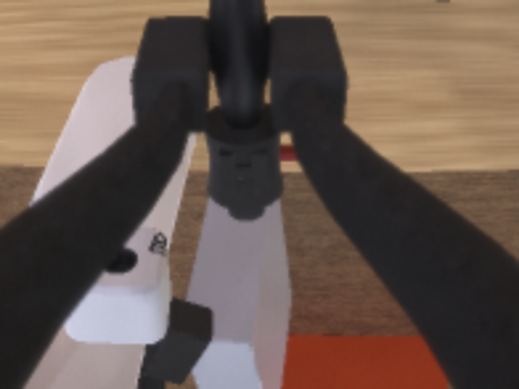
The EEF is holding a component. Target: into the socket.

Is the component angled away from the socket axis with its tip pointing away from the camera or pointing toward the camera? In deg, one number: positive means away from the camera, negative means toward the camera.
0
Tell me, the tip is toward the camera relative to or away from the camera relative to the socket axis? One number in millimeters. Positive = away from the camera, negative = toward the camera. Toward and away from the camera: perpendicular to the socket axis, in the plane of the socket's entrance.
-6.0
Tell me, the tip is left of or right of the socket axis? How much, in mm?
right, 24.2 mm
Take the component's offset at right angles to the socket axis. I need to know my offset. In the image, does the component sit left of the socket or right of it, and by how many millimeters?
Right of it, 24.2 mm
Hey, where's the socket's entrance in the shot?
(118, 260)
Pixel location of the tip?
(246, 208)
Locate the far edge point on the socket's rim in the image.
(118, 246)
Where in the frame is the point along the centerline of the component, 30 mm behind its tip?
(239, 56)
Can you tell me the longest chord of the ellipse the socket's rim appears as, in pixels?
39 px
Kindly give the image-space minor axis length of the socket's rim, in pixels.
27 px
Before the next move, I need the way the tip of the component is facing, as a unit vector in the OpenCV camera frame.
[0.06, 0.86, 0.50]
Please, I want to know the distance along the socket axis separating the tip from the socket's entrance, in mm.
16.2 mm
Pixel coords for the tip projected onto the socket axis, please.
(108, 196)
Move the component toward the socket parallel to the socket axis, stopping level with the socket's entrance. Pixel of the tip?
(245, 273)
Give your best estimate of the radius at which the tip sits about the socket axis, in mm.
24.9 mm
